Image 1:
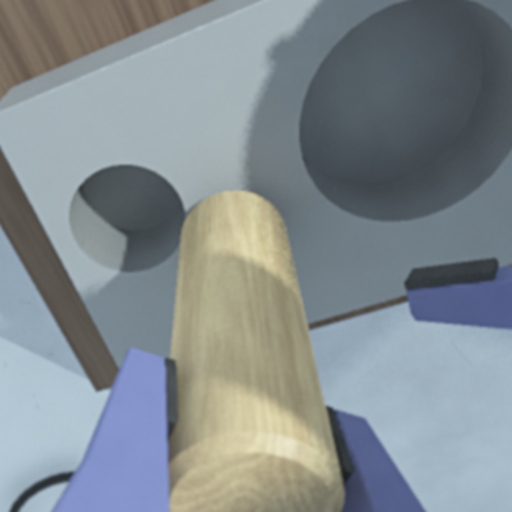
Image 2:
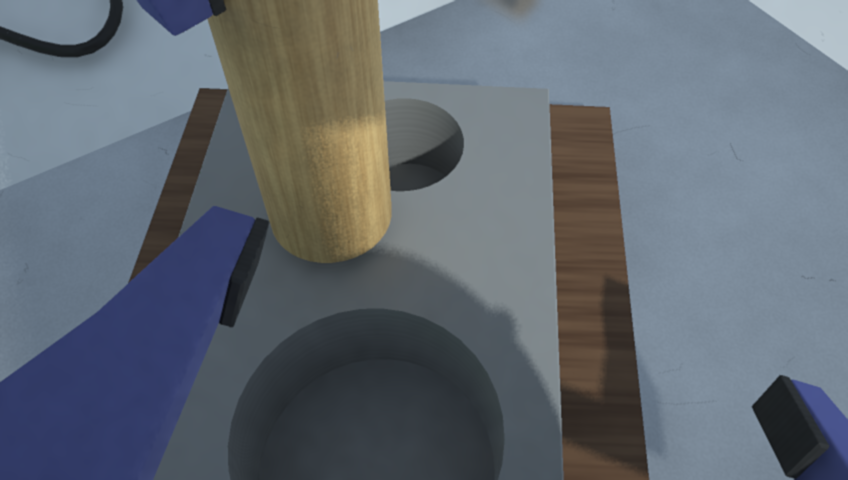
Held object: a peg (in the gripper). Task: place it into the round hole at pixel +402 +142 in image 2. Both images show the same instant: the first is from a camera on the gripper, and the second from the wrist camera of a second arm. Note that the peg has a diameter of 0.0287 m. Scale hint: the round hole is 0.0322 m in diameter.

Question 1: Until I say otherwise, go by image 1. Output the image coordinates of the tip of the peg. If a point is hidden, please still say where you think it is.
x=233, y=237
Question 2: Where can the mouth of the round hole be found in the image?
x=127, y=221
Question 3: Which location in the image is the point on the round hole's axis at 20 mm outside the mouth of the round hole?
x=121, y=255
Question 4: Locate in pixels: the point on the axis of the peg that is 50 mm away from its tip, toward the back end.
x=239, y=343
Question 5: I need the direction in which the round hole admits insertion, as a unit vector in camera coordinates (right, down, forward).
[0.04, -0.55, 0.83]
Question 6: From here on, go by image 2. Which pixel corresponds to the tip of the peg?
x=332, y=218
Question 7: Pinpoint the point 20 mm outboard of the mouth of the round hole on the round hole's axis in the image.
x=399, y=85
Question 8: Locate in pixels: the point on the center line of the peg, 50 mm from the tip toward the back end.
x=301, y=48
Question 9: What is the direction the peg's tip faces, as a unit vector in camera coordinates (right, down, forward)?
[-0.01, 0.59, 0.81]
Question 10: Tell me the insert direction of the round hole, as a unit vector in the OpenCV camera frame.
[0.00, 0.55, 0.83]
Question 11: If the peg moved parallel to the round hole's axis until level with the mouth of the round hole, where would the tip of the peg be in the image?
x=332, y=219
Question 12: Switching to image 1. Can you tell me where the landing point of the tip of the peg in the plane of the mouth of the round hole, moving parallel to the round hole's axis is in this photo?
x=233, y=235
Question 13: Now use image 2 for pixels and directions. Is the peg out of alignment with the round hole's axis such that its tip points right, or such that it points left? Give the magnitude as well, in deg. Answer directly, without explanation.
Left, 1.1 degrees
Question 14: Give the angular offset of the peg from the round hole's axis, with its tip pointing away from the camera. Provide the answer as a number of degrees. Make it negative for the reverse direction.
-2.2
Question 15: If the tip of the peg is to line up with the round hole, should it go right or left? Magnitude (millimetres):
Right, 19.9 mm
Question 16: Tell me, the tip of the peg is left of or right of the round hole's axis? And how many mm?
Left, 19.9 mm
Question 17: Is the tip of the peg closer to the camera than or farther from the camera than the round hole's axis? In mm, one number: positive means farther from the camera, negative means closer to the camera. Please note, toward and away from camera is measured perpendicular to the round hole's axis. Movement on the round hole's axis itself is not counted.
-21.8
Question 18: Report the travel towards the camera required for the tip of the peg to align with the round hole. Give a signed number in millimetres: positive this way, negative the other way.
-21.8
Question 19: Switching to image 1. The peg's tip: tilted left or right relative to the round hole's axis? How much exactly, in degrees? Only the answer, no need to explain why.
Right, 2.4 degrees
